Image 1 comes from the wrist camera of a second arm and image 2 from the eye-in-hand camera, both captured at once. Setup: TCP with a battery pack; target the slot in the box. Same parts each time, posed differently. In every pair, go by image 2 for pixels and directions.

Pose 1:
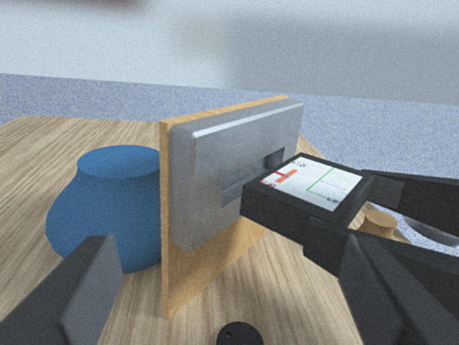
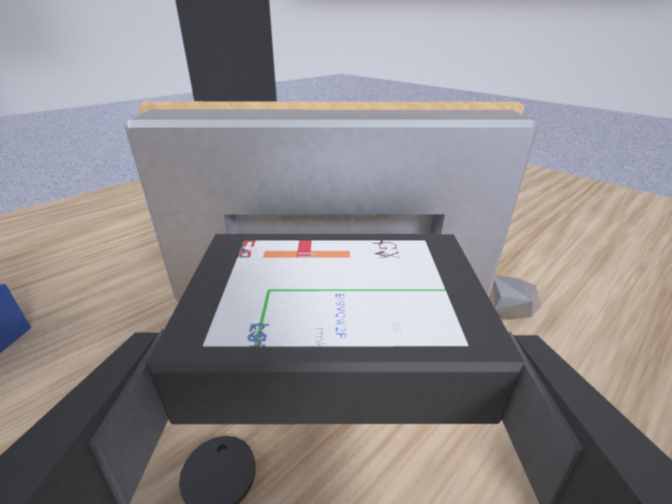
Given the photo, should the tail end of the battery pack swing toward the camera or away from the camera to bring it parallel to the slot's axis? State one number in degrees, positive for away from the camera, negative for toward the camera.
0
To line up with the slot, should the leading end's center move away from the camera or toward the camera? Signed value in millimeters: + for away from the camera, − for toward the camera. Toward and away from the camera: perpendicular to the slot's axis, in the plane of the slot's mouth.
0.6
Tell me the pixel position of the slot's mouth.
x=334, y=240

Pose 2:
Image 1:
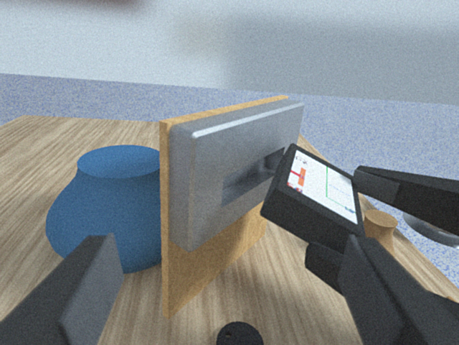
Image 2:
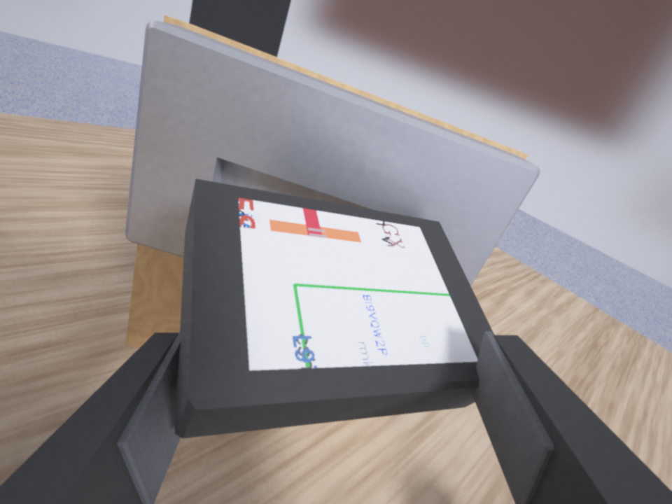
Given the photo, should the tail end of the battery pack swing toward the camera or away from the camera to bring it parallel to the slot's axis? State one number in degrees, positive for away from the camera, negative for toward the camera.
-25
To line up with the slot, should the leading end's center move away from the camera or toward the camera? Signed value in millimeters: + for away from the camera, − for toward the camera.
5.9
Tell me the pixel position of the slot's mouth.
x=320, y=223

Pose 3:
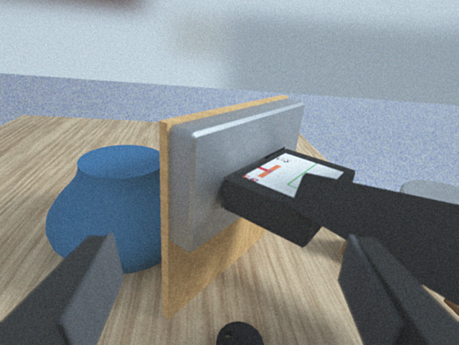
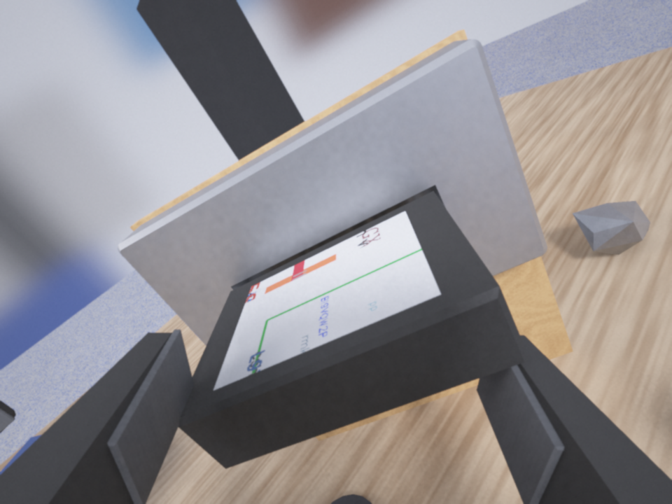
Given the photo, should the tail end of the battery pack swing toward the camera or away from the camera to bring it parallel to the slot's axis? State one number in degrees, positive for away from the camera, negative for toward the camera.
0
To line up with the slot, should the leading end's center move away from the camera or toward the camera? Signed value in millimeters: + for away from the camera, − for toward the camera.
-0.3
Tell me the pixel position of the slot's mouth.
x=340, y=264
